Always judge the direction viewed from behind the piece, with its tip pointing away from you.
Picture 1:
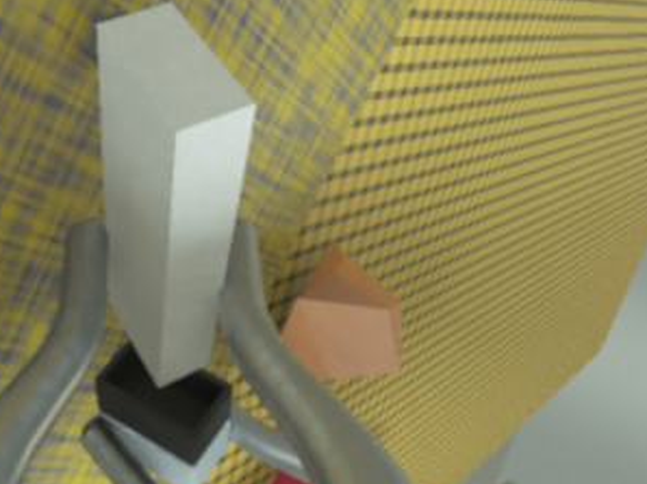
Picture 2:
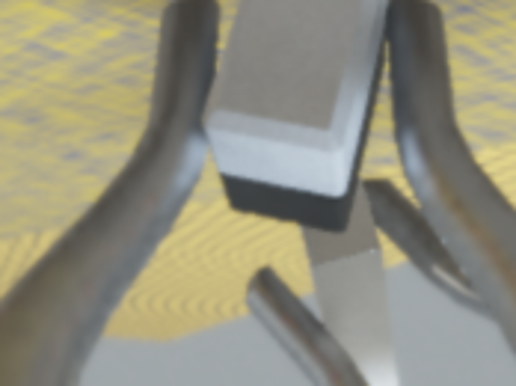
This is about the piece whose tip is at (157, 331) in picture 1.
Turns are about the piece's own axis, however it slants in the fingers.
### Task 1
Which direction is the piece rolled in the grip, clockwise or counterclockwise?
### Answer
Counterclockwise
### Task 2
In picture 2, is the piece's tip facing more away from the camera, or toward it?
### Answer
Toward
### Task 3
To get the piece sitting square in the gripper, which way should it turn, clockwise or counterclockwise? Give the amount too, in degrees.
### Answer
Clockwise, 27 deg
